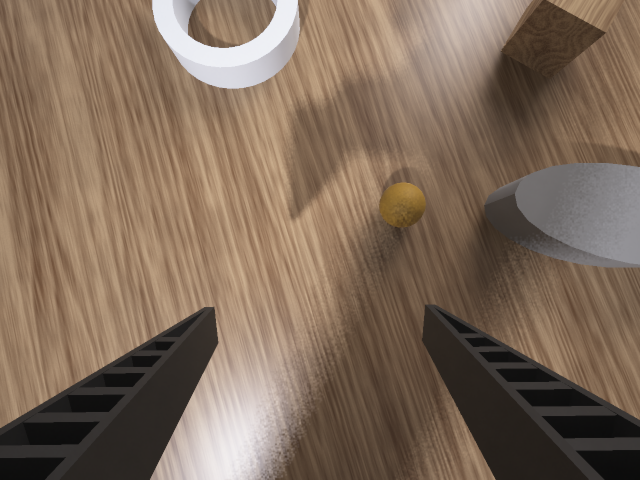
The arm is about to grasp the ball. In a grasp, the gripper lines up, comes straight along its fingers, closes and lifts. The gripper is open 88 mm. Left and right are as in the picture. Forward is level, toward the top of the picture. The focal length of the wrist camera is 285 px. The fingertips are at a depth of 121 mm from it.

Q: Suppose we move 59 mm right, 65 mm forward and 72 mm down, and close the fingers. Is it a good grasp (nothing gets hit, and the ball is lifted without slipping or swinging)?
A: Yes

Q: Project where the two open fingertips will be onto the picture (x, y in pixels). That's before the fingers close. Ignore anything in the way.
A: (340, 210) and (466, 208)

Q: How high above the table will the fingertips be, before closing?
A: 17 mm

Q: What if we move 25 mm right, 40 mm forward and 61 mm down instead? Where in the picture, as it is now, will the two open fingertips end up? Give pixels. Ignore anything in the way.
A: (290, 243) and (424, 241)
